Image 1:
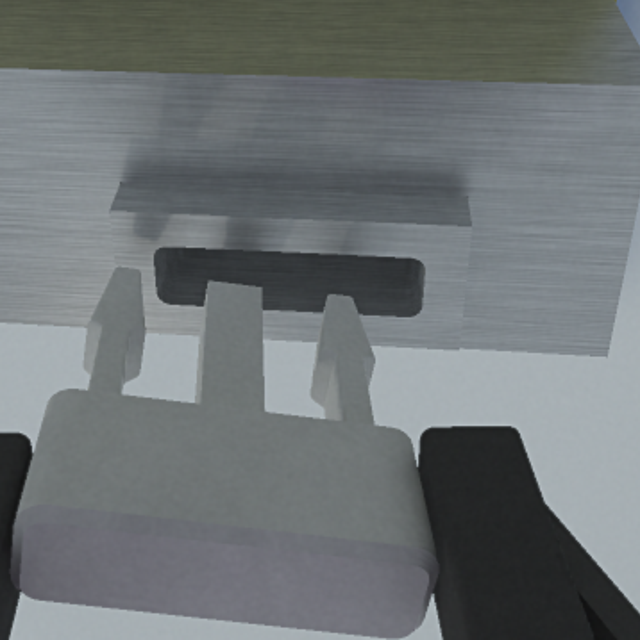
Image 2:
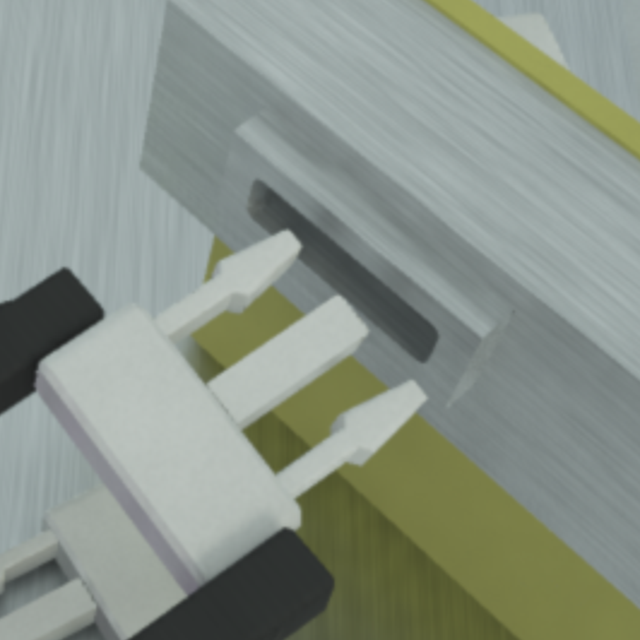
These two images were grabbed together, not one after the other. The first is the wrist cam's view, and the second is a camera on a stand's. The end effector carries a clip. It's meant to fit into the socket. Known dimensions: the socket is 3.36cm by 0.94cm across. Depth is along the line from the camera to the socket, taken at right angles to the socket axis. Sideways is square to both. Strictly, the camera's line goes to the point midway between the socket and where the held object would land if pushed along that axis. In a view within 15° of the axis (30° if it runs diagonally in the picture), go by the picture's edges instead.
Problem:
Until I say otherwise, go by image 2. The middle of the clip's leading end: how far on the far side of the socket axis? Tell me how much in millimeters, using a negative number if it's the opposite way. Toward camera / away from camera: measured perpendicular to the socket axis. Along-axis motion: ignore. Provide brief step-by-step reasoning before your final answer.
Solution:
Image 2: leading end at (348, 321), socket at (338, 269)
Image 1: leading end at (230, 308), socket at (287, 282)
Let g be the gap along the axis, d the offset away from image 2's camera, and s the offset downward in image 2
s ≈ 6.2 mm
In image 2 it looks 3.4 mm out along the axis: 0.86 g + 0.52 d - 0.01 s = 3.4
In image 1 it looks 4.0 mm out along the axis: 0.63 g - 0.76 d - 0.15 s = 4.0
Solving: g = 5.3 mm, d = -2.1 mm
Answer: -2.1
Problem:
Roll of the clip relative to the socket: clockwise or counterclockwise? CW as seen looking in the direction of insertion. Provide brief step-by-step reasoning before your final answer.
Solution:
Across its leading end, its midline runs from (281, 239) to (419, 406)
Matched to the socket, that would run from (278, 246) to (423, 400)
So it's rolled about 10° clockwise
Answer: clockwise
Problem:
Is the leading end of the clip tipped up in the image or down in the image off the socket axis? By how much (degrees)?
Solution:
down, 4°
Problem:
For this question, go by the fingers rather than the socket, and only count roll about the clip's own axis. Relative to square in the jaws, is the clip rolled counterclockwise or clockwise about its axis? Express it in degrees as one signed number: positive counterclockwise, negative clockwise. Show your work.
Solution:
Across its leading end, its midline runs from (281, 239) to (419, 406)
Square in the fingers, that would run from (278, 246) to (423, 400)
So it's rolled about 10° clockwise
Answer: -10
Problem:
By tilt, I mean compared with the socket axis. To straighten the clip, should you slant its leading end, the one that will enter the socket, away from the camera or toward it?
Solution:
away
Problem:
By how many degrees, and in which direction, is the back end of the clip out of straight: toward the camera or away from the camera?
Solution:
7°, away from the camera
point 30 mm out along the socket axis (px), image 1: (266, 476)
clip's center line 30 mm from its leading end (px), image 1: (225, 497)
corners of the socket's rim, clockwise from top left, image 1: (152, 245), (426, 258), (421, 318), (157, 304)
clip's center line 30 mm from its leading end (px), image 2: (172, 443)
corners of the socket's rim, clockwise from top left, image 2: (254, 174), (441, 332), (424, 367), (244, 212)
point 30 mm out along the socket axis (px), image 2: (183, 394)
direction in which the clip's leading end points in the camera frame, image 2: [0.82, -0.52, 0.23]
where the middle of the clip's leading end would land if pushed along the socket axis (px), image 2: (375, 299)
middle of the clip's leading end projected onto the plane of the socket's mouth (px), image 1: (235, 280)
